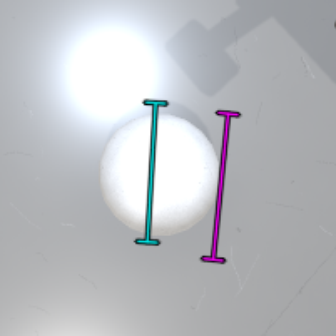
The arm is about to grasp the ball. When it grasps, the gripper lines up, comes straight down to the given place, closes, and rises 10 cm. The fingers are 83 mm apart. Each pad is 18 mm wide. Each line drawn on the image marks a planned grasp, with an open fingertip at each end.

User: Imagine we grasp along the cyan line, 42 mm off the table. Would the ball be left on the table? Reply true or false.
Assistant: false
